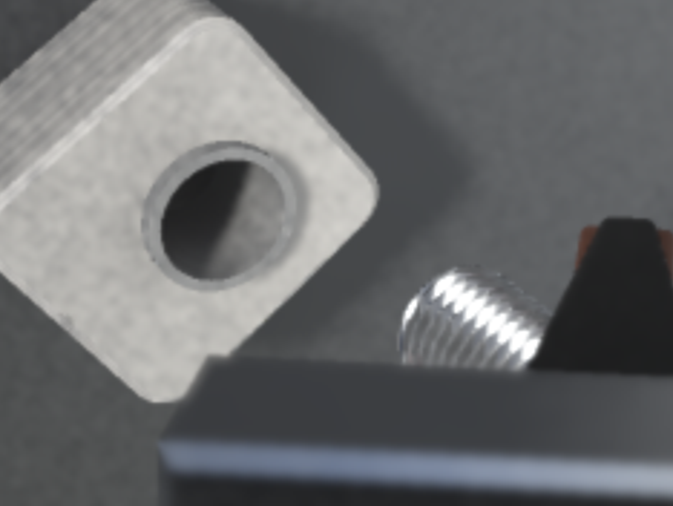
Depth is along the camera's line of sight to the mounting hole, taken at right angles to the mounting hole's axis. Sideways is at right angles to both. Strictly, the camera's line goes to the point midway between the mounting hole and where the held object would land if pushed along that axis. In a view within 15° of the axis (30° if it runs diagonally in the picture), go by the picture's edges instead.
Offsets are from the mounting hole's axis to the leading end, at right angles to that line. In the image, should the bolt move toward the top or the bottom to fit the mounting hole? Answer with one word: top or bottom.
bottom
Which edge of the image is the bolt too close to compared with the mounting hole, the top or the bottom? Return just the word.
top
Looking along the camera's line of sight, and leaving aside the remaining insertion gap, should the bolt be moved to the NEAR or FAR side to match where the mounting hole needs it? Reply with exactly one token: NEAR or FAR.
NEAR
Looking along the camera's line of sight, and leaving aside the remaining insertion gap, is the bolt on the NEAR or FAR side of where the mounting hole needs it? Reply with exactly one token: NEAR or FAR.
FAR
